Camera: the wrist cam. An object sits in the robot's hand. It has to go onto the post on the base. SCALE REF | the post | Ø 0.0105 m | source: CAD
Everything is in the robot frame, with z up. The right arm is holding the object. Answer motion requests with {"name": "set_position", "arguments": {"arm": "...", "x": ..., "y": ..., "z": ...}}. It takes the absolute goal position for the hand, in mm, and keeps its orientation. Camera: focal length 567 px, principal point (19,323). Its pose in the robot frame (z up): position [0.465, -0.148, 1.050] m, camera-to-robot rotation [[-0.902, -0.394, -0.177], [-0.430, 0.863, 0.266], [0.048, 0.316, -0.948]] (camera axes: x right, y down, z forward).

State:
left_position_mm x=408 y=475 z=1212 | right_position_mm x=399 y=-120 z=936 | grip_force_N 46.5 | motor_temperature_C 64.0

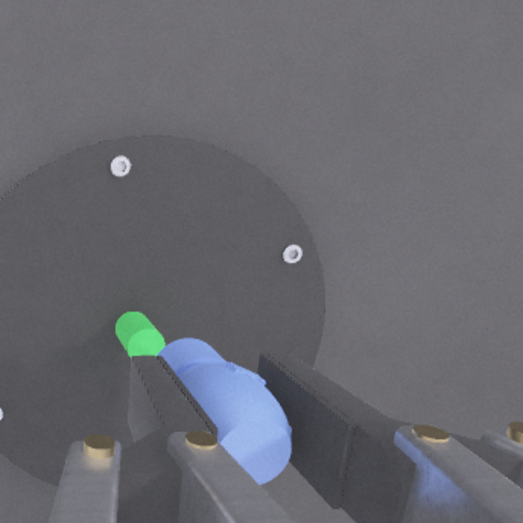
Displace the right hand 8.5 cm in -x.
{"name": "set_position", "arguments": {"arm": "right", "x": 314, "y": -120, "z": 936}}
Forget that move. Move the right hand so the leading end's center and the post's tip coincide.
{"name": "set_position", "arguments": {"arm": "right", "x": 402, "y": -117, "z": 917}}
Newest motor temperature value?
64.0 C
